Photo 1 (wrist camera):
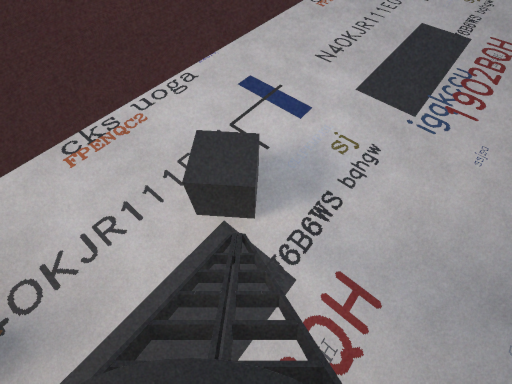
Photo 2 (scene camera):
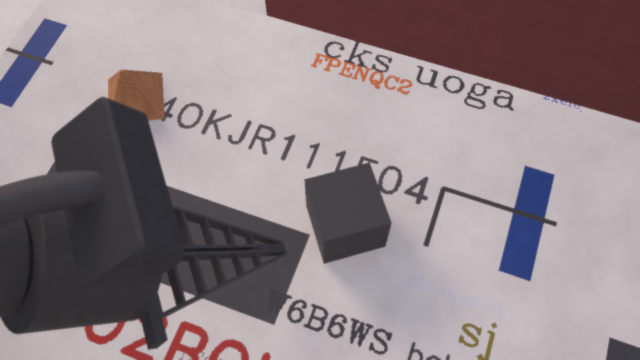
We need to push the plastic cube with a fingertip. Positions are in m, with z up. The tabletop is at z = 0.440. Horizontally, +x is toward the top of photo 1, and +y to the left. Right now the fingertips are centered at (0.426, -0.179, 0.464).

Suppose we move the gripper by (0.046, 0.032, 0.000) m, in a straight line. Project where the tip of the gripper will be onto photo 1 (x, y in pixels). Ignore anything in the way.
(194, 174)

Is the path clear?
No

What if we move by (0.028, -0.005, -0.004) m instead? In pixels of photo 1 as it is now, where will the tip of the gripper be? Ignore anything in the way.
(246, 199)
